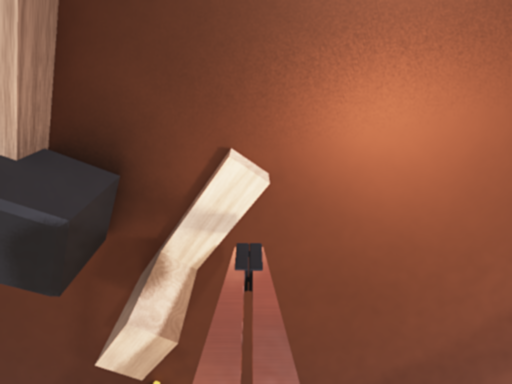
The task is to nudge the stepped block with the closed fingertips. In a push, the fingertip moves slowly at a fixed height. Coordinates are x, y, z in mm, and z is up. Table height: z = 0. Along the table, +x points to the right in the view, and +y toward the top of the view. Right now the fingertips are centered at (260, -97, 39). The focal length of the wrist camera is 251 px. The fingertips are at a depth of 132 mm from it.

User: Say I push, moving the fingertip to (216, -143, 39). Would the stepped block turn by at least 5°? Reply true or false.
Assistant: true

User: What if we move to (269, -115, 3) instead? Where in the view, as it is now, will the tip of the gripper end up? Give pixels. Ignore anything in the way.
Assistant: (263, 236)

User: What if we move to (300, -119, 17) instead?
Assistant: (310, 255)
